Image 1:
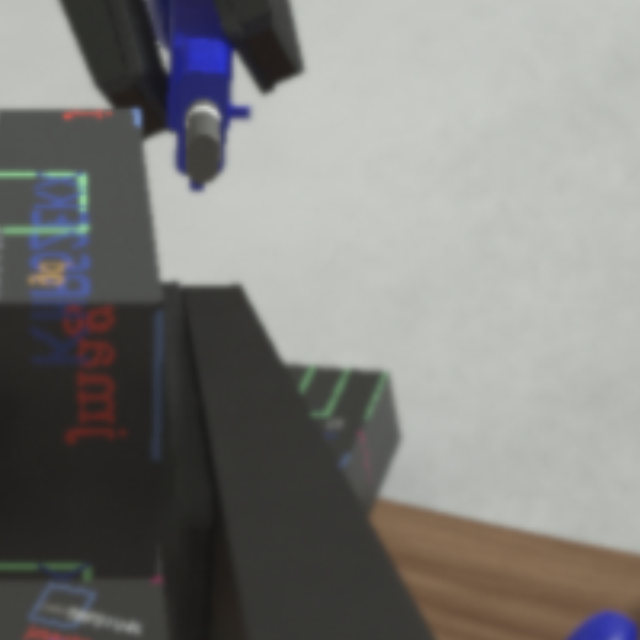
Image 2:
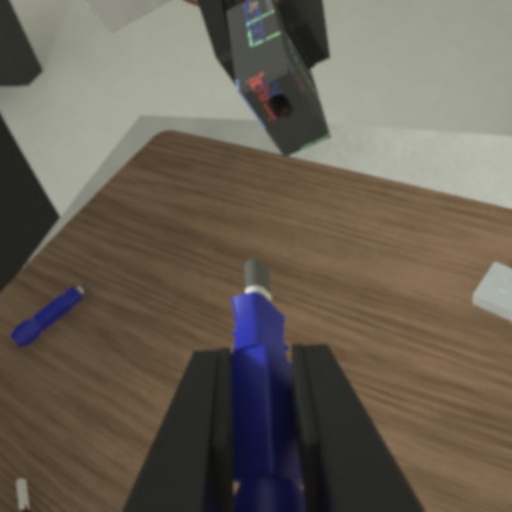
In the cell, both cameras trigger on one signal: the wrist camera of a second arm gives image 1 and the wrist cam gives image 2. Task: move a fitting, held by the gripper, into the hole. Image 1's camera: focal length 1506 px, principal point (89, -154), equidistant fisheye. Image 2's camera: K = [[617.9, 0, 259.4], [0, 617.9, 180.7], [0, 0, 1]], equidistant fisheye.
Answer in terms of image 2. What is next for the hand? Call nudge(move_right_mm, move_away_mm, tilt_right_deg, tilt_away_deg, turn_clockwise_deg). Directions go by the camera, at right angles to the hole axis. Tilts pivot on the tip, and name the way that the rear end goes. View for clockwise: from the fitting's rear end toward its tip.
nudge(10.3, -14.9, 4, -1, 2)
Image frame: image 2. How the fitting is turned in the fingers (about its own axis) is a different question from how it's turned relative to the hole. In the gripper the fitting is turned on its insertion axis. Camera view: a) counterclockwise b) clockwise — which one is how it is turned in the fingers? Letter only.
a
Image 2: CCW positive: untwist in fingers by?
-27°
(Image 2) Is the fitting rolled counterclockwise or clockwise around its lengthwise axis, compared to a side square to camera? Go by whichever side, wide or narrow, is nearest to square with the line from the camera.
Counterclockwise
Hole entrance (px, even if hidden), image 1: (66, 192)
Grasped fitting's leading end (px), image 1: (203, 159)
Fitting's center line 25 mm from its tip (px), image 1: (200, 76)
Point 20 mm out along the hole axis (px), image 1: (65, 105)
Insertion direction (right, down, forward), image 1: [0.02, 0.21, -0.98]
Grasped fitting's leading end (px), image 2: (257, 266)
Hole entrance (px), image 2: (280, 106)
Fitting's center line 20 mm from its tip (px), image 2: (261, 357)
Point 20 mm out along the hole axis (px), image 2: (294, 172)
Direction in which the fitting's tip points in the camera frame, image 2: [-0.05, -0.75, 0.66]
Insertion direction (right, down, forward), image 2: [-0.11, -0.72, 0.68]
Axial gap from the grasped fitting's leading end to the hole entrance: 29.7 mm
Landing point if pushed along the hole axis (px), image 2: (243, 162)
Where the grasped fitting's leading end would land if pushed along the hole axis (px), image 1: (231, 294)
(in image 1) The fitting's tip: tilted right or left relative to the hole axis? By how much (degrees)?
4° left
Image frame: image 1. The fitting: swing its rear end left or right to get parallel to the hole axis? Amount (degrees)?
4° left
